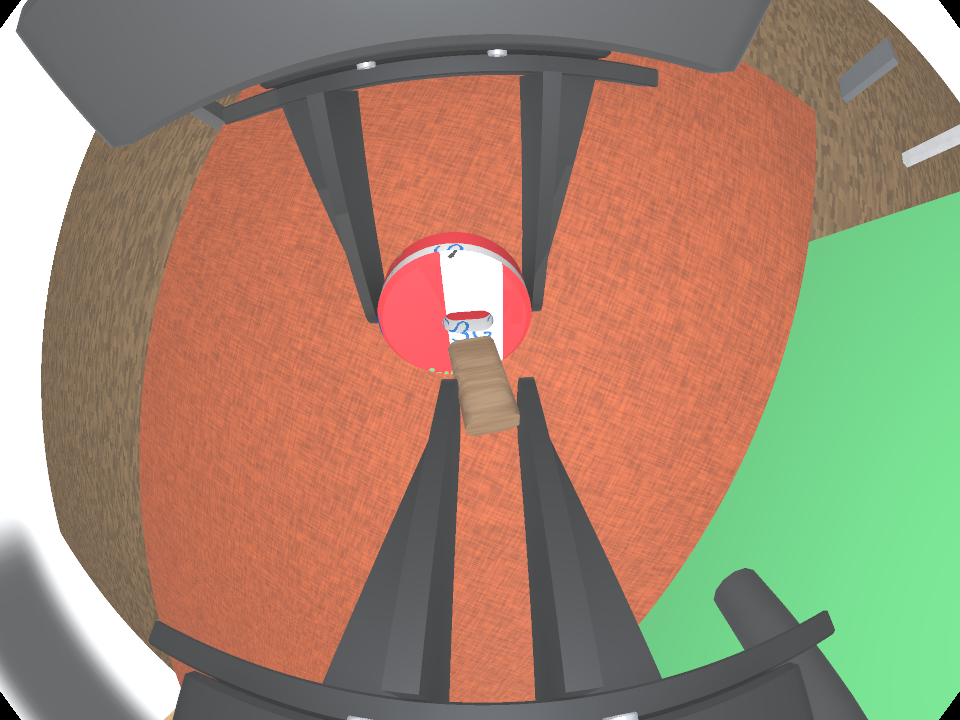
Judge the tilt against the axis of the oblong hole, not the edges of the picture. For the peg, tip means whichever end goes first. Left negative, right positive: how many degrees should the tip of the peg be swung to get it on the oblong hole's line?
8°
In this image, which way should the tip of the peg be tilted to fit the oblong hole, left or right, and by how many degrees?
Right, 8 degrees
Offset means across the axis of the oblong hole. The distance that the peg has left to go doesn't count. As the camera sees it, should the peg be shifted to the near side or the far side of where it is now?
the near side
